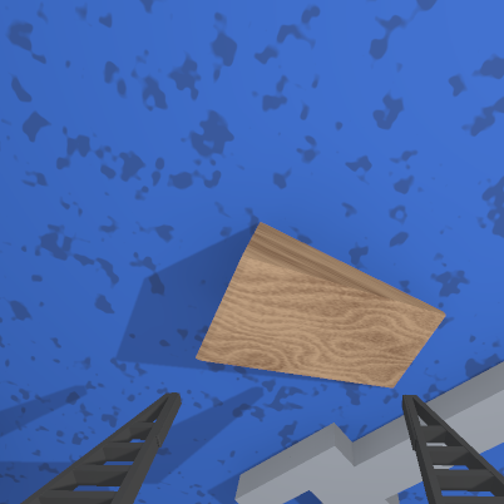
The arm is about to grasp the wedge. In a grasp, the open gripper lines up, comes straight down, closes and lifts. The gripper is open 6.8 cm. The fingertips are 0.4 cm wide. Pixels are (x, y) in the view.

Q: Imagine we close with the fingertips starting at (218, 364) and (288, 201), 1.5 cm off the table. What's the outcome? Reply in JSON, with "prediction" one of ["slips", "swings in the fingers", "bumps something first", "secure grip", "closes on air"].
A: {"prediction": "secure grip"}
